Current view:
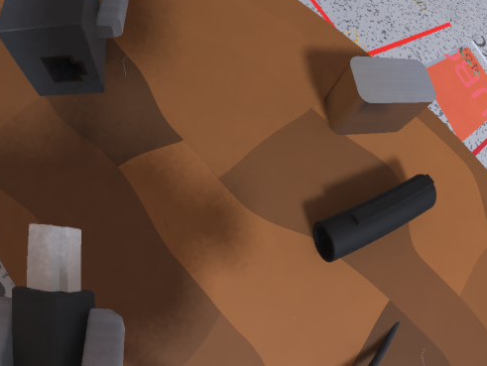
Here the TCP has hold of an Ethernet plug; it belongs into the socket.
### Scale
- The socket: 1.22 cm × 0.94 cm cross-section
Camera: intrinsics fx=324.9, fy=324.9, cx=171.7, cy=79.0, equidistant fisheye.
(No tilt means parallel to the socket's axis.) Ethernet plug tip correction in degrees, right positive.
-3.4
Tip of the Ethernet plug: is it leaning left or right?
Right.
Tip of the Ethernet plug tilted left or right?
Right
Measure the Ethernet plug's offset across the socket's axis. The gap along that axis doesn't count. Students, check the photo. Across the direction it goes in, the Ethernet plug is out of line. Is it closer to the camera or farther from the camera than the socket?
Closer
